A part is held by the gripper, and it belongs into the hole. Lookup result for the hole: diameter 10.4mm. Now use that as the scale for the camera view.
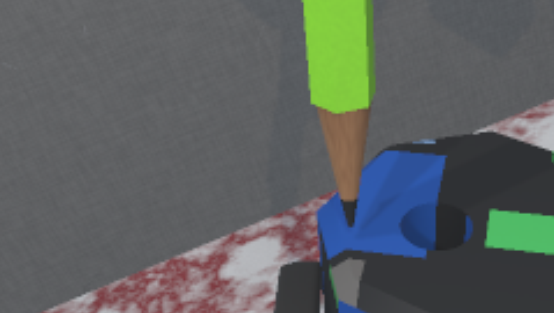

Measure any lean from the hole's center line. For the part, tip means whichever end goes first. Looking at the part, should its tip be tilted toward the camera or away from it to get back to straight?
away
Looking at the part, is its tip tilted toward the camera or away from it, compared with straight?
toward
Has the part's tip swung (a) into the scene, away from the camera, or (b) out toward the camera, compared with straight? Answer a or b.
b
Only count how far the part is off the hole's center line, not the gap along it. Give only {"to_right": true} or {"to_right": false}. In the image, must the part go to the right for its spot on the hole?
{"to_right": true}
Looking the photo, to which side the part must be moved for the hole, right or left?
Right
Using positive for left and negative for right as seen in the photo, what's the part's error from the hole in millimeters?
+12.0 mm
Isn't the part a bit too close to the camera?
Yes
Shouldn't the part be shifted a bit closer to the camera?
No
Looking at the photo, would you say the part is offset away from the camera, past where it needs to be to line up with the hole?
No
